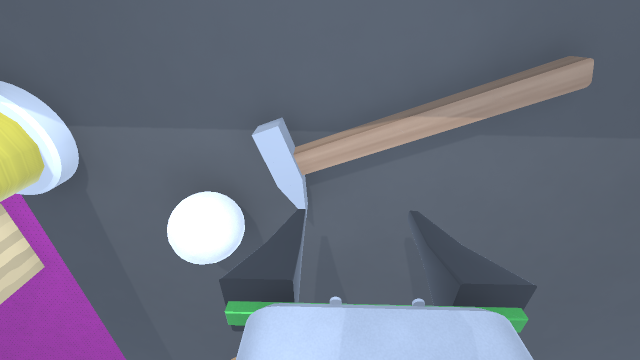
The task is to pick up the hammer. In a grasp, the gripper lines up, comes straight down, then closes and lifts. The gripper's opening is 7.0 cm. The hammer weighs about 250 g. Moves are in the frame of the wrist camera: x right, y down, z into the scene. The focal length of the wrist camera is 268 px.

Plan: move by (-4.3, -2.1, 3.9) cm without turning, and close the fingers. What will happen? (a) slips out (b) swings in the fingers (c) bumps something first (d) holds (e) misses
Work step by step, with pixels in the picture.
Open fingertips: (257, 182) and (341, 183)
Their height above the table: 0.9 cm
Way in: clear.
The fingers overlap it by 1.2 cm from their tips.
Width at the pads: 2.0 cm
Once gripped, the pads press on it about 15° from head-on.
Weight: about 250 g
Center of mass: (303, 157), 2.6 cm horizontally from the middle of where it's gripped
The pads can hold that.
Answer: d

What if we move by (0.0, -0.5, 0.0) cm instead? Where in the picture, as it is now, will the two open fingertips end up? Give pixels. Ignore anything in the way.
(305, 206) and (408, 208)

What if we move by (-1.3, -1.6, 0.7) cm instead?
(288, 189) and (386, 191)

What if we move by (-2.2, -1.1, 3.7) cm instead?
(281, 194) and (366, 196)
